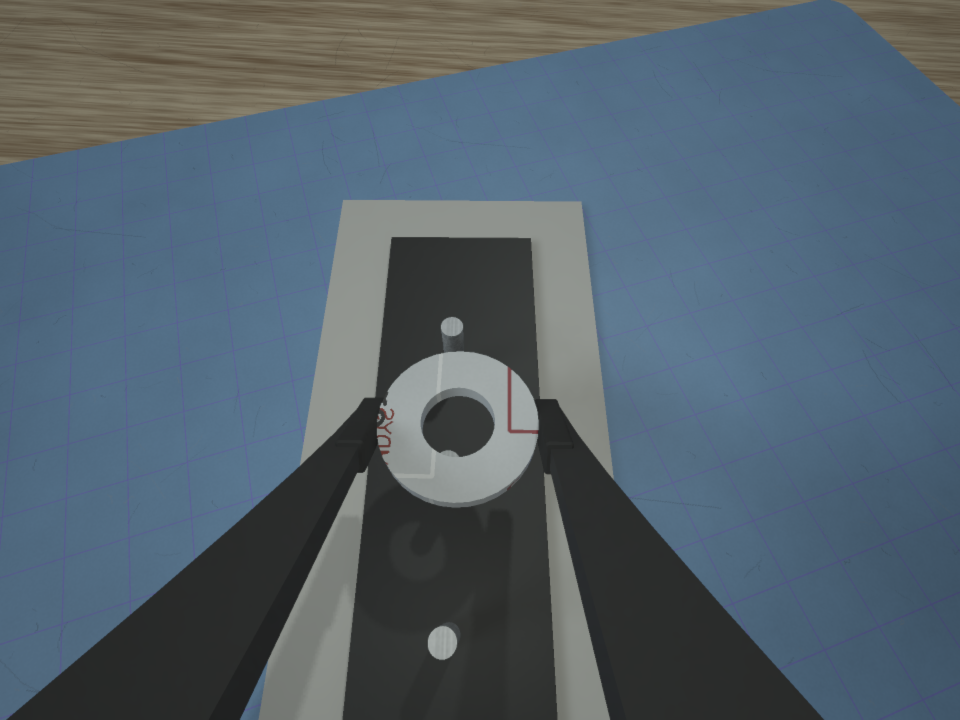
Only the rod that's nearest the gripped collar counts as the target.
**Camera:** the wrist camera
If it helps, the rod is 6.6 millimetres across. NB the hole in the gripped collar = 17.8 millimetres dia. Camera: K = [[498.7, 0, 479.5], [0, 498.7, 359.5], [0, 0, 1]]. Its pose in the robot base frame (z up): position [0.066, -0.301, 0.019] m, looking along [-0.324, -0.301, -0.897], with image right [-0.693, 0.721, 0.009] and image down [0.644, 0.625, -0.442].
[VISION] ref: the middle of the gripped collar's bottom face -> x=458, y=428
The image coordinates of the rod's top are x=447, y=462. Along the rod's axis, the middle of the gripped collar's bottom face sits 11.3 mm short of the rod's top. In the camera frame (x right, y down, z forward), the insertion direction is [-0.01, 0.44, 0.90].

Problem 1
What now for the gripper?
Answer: Tilt the gripped collar's top 3° closer to the camera, pivoting on its lower end. Move the gripped collar 5.0 mm closer to the camera. Then slide it straight on.
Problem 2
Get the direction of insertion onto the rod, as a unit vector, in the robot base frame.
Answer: [0.00, 0.00, -1.00]
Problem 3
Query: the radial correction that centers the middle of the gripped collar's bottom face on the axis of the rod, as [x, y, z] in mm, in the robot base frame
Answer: [6.1, 1.7, 0.0]
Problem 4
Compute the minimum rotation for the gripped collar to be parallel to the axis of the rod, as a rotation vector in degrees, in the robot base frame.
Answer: [-3, 2, 0]
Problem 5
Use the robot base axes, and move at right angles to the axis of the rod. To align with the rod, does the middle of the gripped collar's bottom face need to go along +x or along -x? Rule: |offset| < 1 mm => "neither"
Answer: +x
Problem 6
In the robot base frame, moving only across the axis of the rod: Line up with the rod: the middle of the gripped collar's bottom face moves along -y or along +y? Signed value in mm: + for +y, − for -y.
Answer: 1.7
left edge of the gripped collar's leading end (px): x=380, y=440
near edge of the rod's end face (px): x=449, y=475
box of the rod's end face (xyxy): [435, 450, 460, 475]
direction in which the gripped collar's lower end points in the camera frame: [0.00, 0.49, 0.87]
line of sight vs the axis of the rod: 15°
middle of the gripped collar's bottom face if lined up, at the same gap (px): x=445, y=450
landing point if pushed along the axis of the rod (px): x=459, y=442
